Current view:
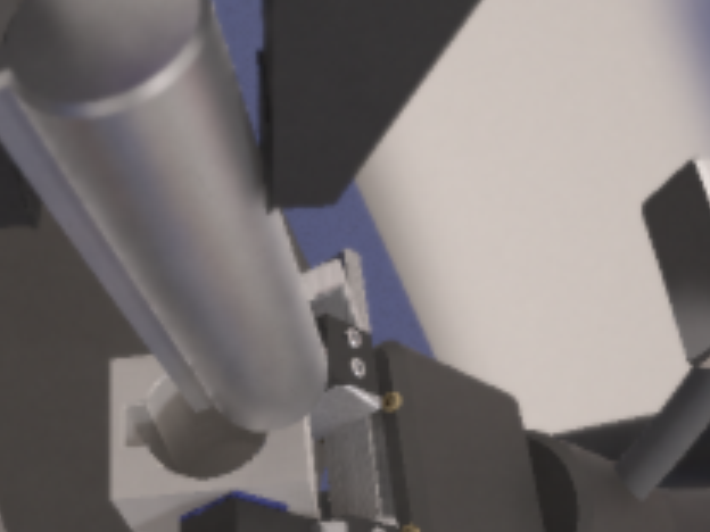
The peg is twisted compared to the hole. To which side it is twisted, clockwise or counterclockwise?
Counterclockwise

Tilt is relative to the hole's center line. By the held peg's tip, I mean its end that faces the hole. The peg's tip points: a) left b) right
b

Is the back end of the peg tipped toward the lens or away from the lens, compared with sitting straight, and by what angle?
Toward the lens, 6°

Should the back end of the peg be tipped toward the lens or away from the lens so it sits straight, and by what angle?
Away from the lens, 6°

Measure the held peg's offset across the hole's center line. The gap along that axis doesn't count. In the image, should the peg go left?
Yes

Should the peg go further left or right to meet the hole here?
left

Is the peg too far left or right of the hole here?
right
